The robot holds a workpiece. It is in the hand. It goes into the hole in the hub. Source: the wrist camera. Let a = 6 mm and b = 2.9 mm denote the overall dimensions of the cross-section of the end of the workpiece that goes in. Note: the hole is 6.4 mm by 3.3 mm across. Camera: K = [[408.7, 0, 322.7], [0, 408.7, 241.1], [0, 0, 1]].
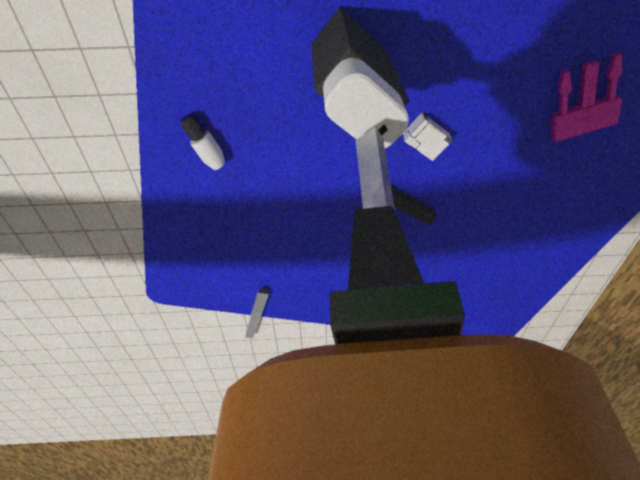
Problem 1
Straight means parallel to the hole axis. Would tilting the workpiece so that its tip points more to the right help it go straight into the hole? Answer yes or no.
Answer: no
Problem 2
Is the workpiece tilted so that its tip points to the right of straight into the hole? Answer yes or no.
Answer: yes
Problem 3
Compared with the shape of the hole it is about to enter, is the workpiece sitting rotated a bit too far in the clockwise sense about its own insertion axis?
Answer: Yes
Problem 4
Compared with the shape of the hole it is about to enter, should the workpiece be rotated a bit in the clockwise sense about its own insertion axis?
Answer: No
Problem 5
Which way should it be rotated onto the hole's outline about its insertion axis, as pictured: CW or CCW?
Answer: CCW
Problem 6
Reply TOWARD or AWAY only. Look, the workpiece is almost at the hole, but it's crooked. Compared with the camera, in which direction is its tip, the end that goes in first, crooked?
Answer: TOWARD
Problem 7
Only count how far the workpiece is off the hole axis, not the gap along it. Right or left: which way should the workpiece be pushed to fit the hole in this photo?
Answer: It should be pushed to the right.
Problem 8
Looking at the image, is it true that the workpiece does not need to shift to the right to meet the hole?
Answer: No
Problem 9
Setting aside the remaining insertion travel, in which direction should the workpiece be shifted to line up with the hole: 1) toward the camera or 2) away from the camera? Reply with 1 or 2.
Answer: 2
